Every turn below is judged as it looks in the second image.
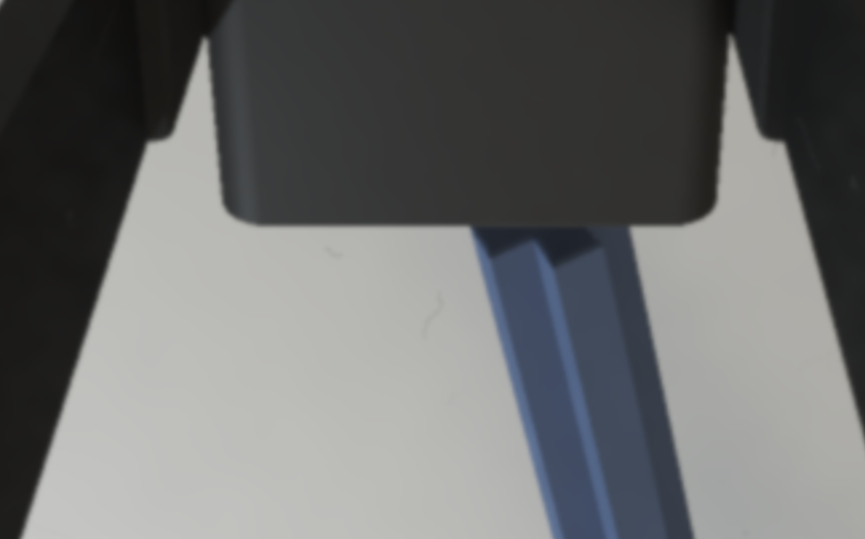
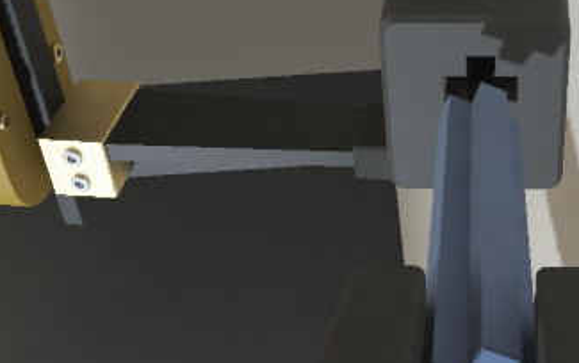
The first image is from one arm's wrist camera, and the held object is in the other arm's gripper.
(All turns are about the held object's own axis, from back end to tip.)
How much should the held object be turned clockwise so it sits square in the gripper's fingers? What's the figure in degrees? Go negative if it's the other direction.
-22.5
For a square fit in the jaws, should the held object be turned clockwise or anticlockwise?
Anticlockwise
